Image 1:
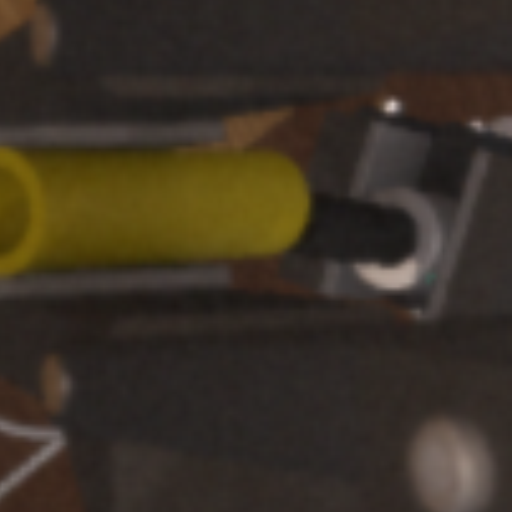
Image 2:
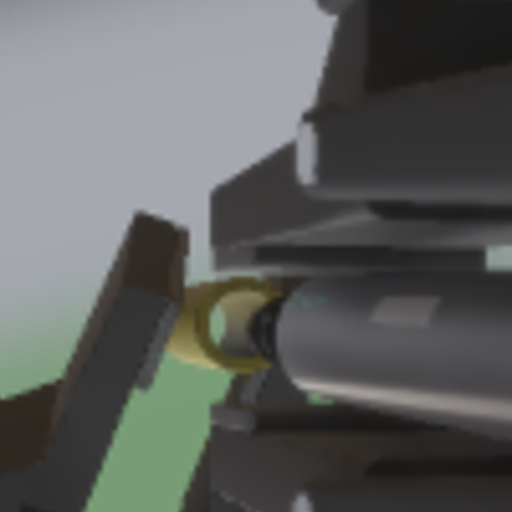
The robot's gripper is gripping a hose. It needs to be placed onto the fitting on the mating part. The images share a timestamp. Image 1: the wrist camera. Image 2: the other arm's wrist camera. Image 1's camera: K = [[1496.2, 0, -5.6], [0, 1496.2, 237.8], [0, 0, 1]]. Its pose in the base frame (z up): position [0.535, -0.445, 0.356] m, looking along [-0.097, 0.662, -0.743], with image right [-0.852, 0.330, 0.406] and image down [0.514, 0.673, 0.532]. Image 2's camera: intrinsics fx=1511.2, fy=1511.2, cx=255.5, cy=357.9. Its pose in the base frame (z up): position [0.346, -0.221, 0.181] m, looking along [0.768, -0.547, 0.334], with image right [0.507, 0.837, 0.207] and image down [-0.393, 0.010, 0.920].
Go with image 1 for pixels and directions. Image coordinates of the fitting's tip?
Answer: (294, 222)
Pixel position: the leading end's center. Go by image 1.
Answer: (264, 202)
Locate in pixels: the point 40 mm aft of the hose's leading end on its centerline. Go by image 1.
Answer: (27, 210)
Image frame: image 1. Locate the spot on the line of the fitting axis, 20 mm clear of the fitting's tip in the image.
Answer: (194, 206)
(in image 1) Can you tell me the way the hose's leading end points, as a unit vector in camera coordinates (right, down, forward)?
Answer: [0.69, -0.04, 0.72]
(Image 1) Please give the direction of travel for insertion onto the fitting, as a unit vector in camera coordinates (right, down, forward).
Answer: [0.68, 0.08, 0.73]
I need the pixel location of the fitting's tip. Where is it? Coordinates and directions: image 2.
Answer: (271, 330)
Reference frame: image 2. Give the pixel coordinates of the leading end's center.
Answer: (244, 324)
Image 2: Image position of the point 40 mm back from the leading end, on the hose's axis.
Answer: (201, 324)
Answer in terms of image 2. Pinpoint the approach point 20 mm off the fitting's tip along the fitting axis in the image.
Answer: (228, 326)
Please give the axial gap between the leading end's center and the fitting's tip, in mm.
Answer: 6.4 mm
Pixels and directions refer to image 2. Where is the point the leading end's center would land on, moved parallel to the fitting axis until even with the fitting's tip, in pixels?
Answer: (258, 326)
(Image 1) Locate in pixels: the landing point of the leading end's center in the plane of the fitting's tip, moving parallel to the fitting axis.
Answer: (294, 207)
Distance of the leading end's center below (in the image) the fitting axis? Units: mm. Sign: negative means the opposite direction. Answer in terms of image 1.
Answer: -1.7
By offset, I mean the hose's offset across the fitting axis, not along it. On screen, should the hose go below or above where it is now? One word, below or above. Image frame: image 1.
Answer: below
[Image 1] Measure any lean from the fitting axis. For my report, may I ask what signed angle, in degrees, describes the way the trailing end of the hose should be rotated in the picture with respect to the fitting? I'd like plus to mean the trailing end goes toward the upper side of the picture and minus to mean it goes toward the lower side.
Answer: +6°
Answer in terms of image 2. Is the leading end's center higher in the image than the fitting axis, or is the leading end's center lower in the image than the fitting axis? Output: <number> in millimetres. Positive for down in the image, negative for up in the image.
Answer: -0.4
